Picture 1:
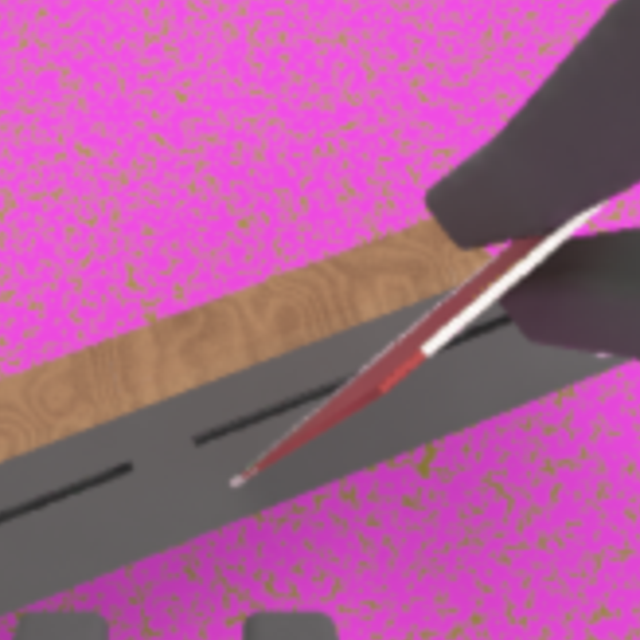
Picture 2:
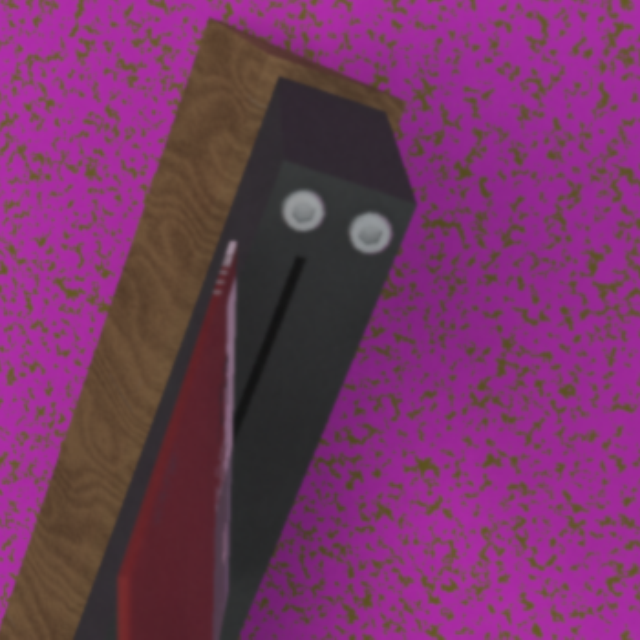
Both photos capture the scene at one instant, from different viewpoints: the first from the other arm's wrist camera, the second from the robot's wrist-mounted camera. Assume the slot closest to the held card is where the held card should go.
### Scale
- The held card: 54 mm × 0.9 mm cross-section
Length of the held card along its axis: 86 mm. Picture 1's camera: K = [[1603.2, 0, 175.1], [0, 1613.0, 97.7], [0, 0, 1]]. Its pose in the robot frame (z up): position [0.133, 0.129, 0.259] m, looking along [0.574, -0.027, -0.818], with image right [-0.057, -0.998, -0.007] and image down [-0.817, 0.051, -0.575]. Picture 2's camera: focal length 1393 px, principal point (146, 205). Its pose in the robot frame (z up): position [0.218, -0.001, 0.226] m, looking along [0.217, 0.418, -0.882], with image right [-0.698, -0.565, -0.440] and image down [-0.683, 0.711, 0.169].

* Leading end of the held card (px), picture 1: (375, 362)
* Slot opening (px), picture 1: (371, 372)
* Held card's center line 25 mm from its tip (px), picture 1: (421, 329)
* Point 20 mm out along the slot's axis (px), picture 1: (411, 361)
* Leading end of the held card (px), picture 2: (229, 422)
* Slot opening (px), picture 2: (235, 426)
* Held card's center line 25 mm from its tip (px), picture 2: (208, 508)
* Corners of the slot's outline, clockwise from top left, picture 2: (293, 262), (303, 265), (181, 576), (173, 574)
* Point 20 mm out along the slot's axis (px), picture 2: (232, 499)
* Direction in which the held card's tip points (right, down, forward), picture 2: [0.16, -0.28, 0.95]
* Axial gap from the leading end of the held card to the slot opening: 1.1 mm
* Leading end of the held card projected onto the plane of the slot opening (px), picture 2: (229, 419)
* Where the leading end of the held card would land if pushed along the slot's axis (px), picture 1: (373, 362)
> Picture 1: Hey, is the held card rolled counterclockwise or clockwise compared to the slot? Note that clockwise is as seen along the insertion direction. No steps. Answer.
Counterclockwise
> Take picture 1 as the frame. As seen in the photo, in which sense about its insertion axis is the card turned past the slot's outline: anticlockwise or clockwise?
anticlockwise
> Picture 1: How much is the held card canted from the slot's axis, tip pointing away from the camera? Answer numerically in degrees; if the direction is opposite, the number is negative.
0
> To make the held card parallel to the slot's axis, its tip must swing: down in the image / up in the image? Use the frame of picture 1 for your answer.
Up
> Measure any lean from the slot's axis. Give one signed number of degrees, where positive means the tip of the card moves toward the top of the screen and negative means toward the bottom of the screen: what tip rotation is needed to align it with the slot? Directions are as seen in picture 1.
5
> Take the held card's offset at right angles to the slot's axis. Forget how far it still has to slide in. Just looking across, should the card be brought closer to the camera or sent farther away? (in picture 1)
closer
